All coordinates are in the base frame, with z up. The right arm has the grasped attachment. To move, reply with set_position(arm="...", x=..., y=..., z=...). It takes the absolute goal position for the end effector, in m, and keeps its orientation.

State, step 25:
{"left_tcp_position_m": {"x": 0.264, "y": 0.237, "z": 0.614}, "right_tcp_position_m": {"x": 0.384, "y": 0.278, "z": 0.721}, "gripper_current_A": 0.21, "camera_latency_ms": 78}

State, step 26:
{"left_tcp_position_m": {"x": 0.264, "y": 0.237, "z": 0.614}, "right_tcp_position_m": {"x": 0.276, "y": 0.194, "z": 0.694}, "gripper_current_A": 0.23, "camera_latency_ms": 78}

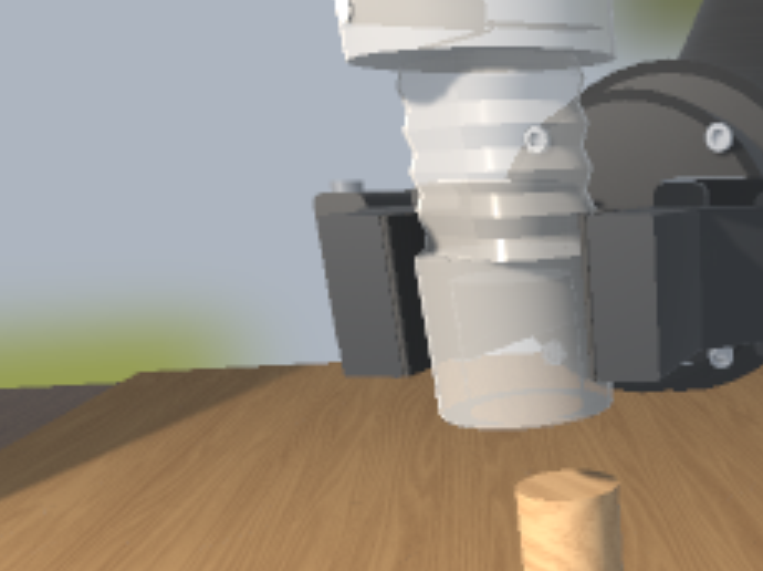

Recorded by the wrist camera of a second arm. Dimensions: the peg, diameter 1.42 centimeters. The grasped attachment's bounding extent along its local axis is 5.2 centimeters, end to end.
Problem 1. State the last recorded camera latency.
78 ms
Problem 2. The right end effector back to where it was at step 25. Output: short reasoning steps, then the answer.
Now at {"x": 0.276, "y": 0.194, "z": 0.694}
Move by {"x": 0.108, "y": 0.084, "z": 0.027}
x: 0.276 + 0.108 = 0.384
y: 0.194 + 0.084 = 0.278
z: 0.694 + 0.027 = 0.721
=> set_position(arm="right", x=0.384, y=0.278, z=0.721)
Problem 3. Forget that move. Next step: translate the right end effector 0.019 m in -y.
set_position(arm="right", x=0.276, y=0.175, z=0.694)
